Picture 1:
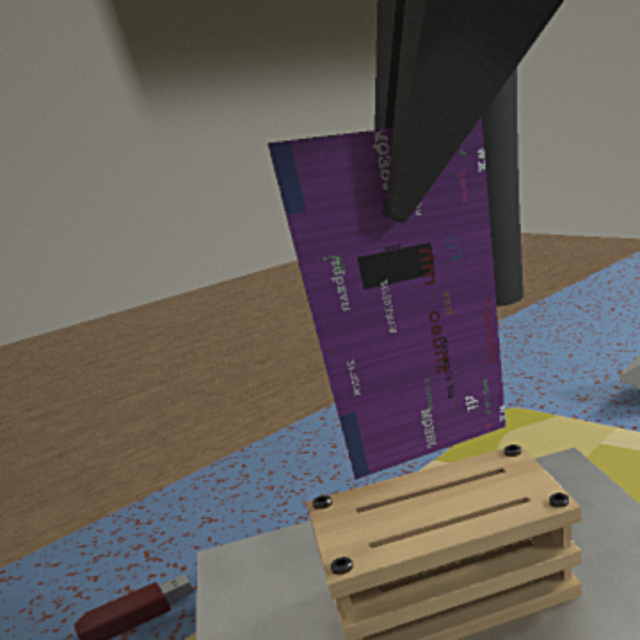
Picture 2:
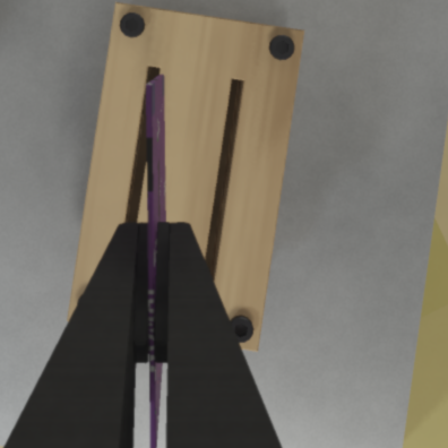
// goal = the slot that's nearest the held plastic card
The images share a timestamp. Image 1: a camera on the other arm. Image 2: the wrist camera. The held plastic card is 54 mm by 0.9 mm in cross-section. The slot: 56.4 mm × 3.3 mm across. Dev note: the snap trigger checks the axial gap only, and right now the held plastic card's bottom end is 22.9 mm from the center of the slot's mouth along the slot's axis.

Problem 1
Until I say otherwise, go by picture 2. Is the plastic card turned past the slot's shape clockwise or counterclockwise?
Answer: counterclockwise
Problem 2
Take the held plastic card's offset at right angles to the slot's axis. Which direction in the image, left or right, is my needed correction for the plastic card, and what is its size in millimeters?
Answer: Left, 7.3 mm
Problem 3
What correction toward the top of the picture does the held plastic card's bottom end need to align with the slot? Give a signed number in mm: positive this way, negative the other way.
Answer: +0.6
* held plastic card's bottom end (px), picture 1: (434,451)
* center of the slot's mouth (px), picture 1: (452,521)
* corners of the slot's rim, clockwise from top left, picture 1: (368,542), (526,496), (530,500), (370,548)
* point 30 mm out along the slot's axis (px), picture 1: (439,440)
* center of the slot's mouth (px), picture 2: (138,172)
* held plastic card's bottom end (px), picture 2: (163,186)
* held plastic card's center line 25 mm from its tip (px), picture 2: (161,203)
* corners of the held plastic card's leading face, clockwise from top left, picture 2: (160,79), (164,79), (167,294), (163,294)
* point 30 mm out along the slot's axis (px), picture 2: (131,188)
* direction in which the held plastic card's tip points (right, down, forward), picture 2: [0.02, 0.04, 1.00]
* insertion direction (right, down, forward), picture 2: [0.02, 0.04, 1.00]
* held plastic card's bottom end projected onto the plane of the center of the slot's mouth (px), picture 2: (165,174)
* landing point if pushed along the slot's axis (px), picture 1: (443,510)
